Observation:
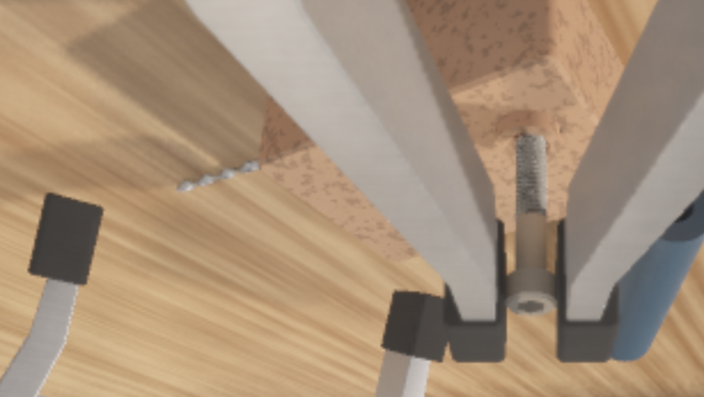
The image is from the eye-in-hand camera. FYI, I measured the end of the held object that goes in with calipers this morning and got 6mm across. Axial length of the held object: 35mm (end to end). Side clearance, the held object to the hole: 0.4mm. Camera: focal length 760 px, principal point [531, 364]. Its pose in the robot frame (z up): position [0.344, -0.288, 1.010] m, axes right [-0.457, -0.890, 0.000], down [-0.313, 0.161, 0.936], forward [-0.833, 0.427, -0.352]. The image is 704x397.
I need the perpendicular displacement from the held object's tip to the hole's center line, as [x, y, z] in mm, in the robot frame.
[-3.6, 2.8, 0.0]

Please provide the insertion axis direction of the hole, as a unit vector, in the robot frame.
[0.00, 0.00, -1.00]

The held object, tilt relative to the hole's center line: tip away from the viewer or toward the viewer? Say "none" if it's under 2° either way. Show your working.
If it were straight, the held object would be seen about 53° from end-on
It's seen about 53° from end-on
Its back end leans 53 - 53 = 0°
Answer: none

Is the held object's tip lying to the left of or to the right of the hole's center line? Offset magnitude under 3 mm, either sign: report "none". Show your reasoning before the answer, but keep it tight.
Tip at [531, 142], hole at [527, 147]
Gap along the axis ≈ 2.1 mm
Pushed straight in, it lands at [531, 133]
Its miss has a component of 4.1 px to the right
Scale that way ≈ 5.08 px/mm
Offset = 4.1 / 5.08 = 0.8 mm
Answer: none

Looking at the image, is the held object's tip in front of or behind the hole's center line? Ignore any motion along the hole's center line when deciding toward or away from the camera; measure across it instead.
in front

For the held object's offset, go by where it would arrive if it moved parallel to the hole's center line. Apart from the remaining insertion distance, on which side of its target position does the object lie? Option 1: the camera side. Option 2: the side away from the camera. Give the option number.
1

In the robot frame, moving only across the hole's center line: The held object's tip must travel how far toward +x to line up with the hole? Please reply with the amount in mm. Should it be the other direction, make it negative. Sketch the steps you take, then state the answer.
Move to the right ≈ -0.8 mm, along [-0.46, -0.89, 0.00]
Move away from the viewer ≈ 4.5 mm, along [-0.89, 0.46, 0.00]
x: -0.8 × -0.46 + 4.5 × -0.89 = -3.6 mm
Answer: -3.6

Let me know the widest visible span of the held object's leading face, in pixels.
30 px

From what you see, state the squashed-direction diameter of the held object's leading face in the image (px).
19 px

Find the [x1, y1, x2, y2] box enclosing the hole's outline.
[510, 136, 543, 157]

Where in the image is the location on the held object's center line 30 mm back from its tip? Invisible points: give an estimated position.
[531, 281]
